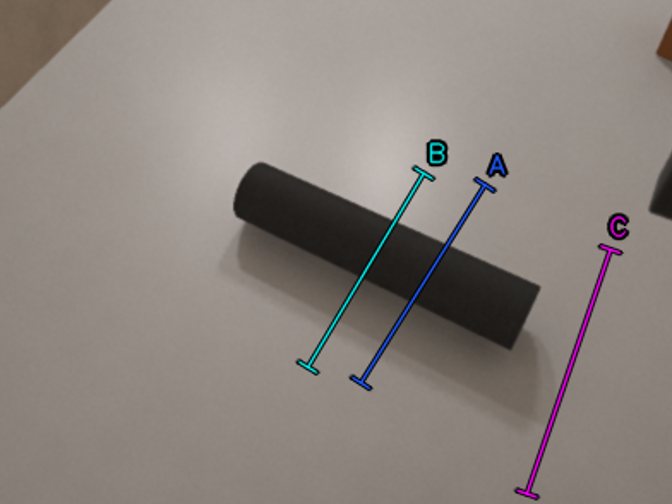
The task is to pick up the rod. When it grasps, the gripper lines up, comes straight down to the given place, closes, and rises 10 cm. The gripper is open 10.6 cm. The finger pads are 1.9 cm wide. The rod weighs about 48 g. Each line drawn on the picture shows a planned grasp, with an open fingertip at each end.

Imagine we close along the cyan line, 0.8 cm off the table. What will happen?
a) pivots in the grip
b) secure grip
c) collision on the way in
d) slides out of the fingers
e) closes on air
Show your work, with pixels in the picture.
Open fingertips: [307, 367] and [423, 173]
Way in: clear.
The fingers overlap it by 1.7 cm from their tips.
Width at the pads: 2.5 cm
Once gripped, the pads press on it head-on.
Weight: about 48 g
Center of mass: [378, 249], 0.2 cm horizontally from the middle of where it's gripped
The pads can hold that.
Answer: b
